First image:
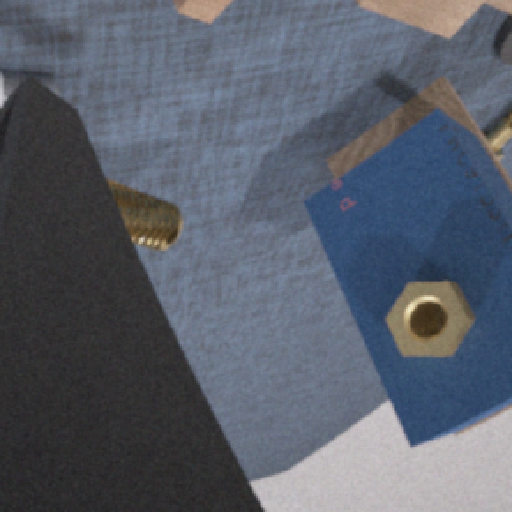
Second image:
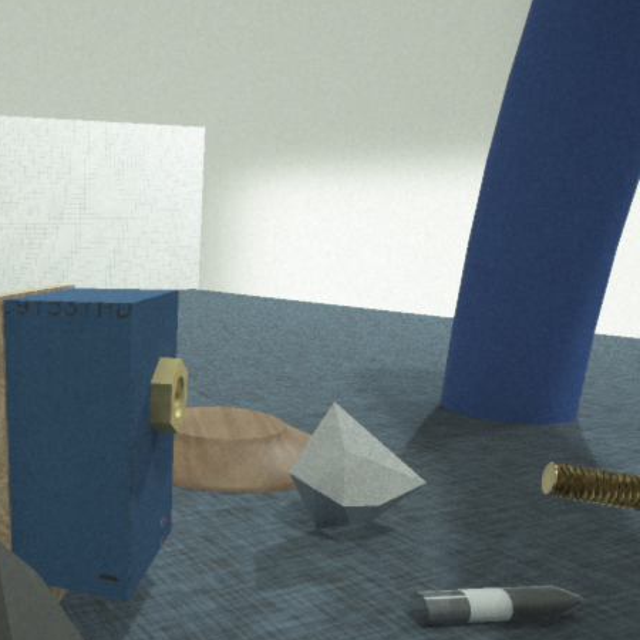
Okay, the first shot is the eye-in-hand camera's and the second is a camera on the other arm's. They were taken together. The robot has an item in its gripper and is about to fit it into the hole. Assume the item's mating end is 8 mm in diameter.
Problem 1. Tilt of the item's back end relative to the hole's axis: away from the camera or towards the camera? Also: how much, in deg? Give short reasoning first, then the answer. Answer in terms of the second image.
Leading end at [548, 478]
10 mm back along its center line: [600, 486]
If it were straight, that would be at [601, 484]
The difference has a component of 0.9 px away from the camera
At about 1.74 px/mm, that's 0.9 / 1.74 = 0.5 mm
Its back end leans asin(0.5 / 10) = 3° that way, so its leading end points towards the camera
=> 3° away
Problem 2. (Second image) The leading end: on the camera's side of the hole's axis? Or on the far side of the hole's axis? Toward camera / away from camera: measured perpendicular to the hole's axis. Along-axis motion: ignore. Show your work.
The second image: leading end at [548, 478], hole at [179, 396]
The first image: leading end at [164, 226], hole at [425, 319]
Let g be the gap along the axis, d the offset away from the second image's camera, and s the offset downward in the second image
s ≈ 11.8 mm
In the second image it looks 84.5 mm out along the axis: 0.98 g + 0.22 d - 0.01 s = 84.5
In the first image it looks 39.2 mm out along the axis: 0.37 g + 0.89 d + 0.27 s = 39.2
Solving: g = 85.2 mm, d = 5.0 mm
=> far side
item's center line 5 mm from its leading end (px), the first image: [140, 218]
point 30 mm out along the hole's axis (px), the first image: [370, 316]
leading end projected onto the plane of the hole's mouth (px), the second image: [179, 439]
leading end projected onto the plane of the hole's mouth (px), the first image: [399, 278]
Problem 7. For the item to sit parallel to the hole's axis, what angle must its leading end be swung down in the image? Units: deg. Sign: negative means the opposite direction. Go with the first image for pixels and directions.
-2
